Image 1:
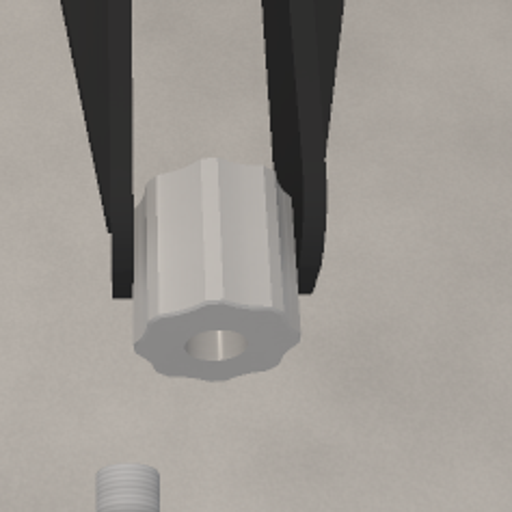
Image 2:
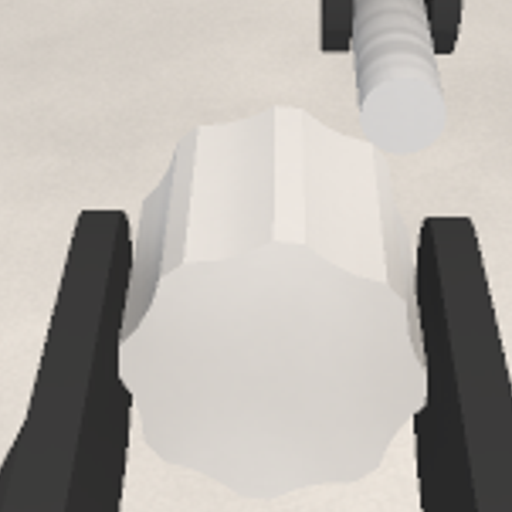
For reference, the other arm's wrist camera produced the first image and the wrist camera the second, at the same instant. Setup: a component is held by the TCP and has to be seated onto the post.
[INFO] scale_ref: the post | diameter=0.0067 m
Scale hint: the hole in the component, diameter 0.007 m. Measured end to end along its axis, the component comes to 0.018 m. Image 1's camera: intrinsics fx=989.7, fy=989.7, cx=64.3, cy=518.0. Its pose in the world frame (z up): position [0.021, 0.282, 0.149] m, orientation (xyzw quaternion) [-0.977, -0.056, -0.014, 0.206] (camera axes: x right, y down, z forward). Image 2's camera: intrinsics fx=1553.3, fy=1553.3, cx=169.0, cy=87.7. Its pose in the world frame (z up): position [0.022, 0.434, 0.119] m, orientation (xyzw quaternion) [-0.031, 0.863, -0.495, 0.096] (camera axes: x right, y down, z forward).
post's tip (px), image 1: (127, 475)
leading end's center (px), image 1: (216, 345)
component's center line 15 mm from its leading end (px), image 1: (211, 230)
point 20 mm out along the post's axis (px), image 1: (126, 311)
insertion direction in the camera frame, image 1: [-0.02, 0.94, -0.34]
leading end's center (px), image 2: (273, 223)
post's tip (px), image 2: (402, 116)
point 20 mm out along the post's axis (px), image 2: (423, 252)
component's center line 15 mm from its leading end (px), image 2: (272, 347)
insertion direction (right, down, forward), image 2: [0.07, -0.44, 0.90]
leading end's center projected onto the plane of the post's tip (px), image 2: (274, 120)
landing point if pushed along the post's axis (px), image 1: (221, 476)
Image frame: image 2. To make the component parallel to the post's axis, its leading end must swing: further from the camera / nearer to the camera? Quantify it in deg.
nearer, 1 degree
